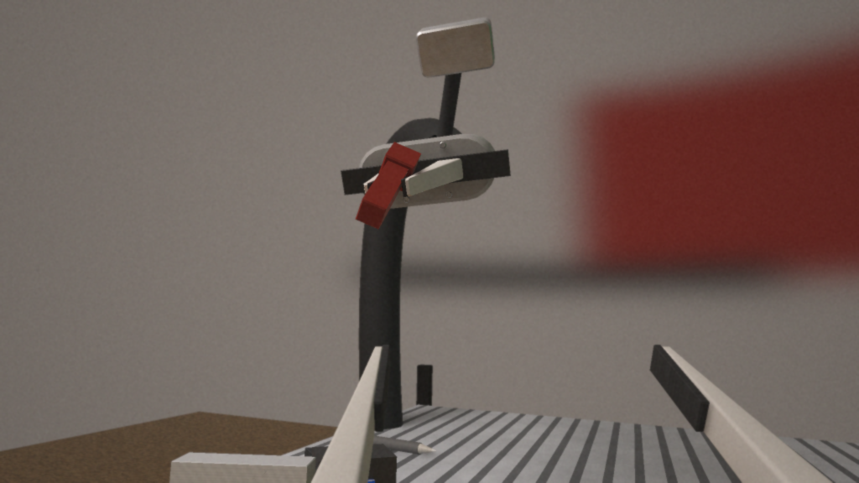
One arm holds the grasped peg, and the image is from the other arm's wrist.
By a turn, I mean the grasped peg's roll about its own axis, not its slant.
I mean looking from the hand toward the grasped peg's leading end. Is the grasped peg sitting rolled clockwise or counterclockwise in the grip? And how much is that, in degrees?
Counterclockwise, 30.9 deg

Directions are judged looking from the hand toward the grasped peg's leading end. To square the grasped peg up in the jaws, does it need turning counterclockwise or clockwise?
Clockwise

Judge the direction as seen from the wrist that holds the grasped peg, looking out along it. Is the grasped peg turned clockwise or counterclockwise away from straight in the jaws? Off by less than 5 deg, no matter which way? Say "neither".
Counterclockwise
